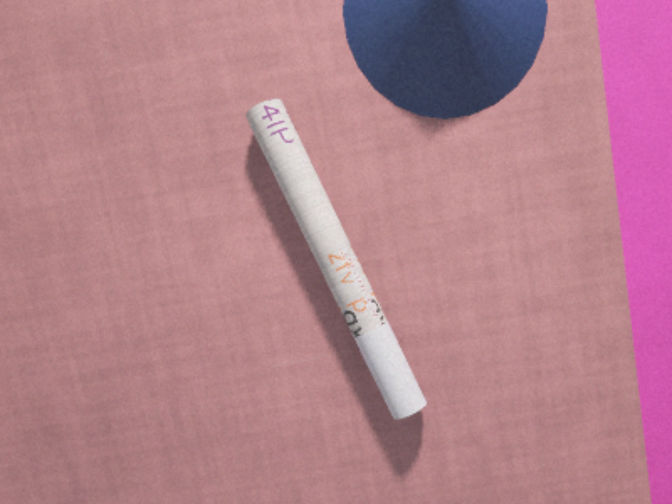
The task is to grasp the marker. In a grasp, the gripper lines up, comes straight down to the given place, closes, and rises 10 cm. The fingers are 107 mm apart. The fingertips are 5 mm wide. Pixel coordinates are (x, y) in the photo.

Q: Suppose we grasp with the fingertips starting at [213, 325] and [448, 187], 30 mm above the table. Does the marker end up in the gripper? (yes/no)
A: no
